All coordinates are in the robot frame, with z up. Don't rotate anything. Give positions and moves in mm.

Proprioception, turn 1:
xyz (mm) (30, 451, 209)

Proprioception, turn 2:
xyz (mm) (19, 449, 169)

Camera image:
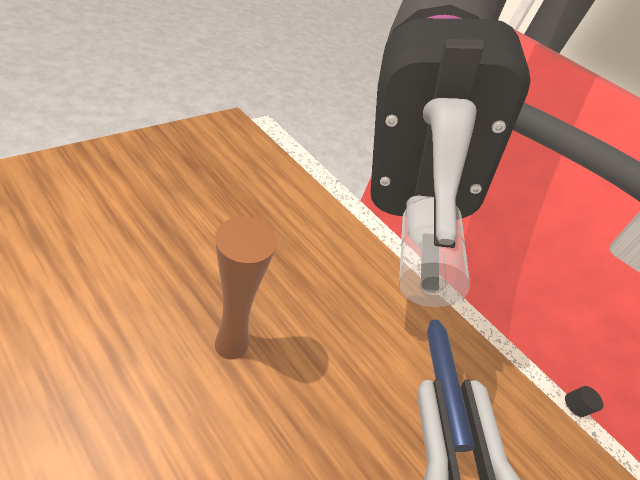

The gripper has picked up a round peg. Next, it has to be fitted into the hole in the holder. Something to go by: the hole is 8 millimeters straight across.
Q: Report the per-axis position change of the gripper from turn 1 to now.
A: (-11, -2, -40)
